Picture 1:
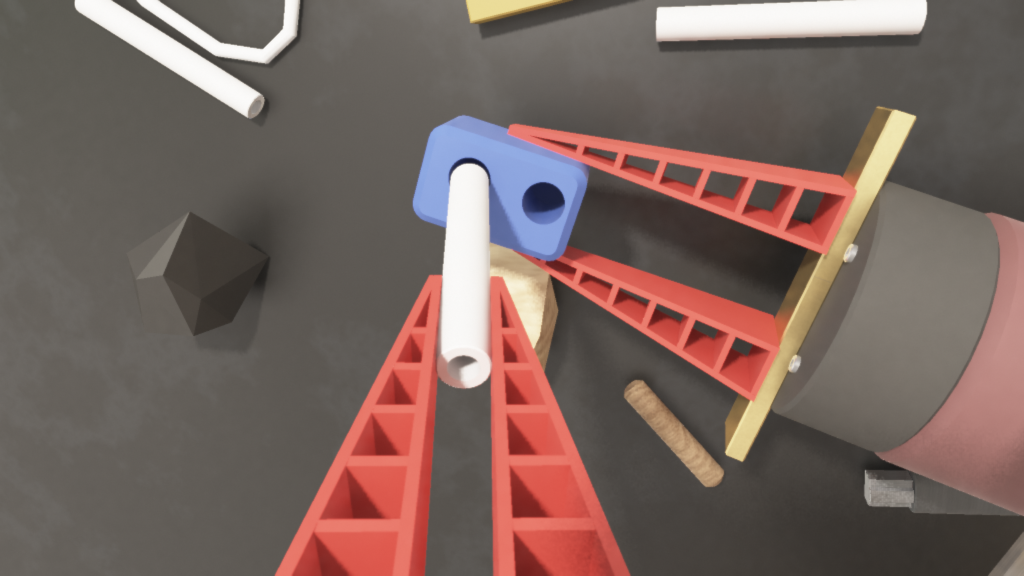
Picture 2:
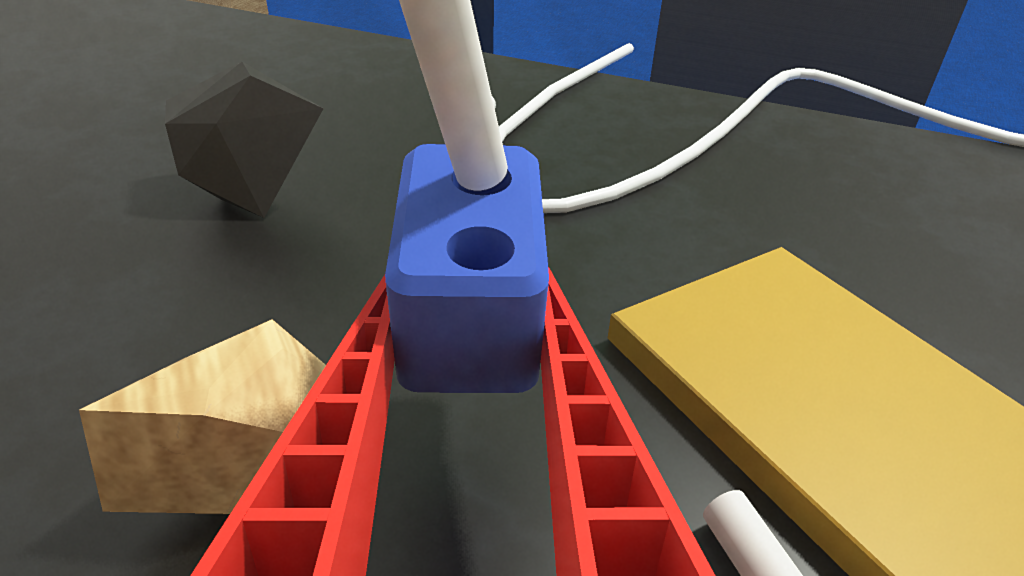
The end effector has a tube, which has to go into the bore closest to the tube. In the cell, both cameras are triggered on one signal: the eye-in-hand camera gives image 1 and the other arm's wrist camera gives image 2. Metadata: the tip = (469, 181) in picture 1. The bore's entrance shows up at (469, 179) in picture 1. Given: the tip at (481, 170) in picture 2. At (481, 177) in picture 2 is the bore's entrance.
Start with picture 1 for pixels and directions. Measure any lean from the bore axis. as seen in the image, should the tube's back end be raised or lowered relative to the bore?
it should be raised.
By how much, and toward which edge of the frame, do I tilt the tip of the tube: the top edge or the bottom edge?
15° toward the bottom edge
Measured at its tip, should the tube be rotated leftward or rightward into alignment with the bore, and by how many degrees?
Rightward, 10°
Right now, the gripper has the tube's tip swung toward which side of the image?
Left
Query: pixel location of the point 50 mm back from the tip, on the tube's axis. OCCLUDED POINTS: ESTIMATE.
(466, 279)
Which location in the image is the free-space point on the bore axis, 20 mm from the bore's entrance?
(454, 193)
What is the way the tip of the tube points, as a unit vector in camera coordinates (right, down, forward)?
[-0.04, -0.56, 0.83]
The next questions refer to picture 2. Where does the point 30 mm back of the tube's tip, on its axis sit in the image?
(447, 46)
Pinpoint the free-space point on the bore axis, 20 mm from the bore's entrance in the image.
(482, 85)
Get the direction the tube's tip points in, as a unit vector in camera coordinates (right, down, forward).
[0.15, 0.54, 0.83]
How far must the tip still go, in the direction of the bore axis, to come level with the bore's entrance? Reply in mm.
2.1 mm
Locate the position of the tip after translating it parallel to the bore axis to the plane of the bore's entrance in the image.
(481, 178)
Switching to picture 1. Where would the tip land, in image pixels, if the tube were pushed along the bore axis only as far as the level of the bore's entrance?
(471, 179)
